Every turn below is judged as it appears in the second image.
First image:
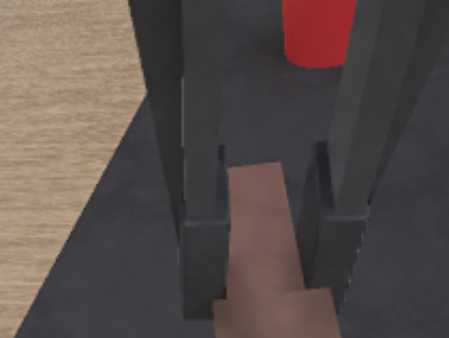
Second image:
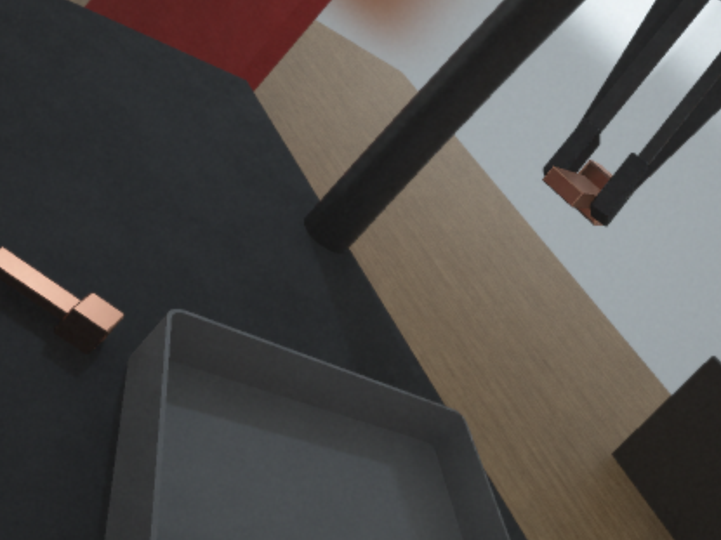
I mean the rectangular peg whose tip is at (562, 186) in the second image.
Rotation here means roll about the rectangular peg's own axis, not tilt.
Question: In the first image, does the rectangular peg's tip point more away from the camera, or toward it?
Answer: Away
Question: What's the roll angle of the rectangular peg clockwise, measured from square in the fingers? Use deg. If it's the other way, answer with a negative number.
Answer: 5.3
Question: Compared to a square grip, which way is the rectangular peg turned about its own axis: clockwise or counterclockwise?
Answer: Clockwise
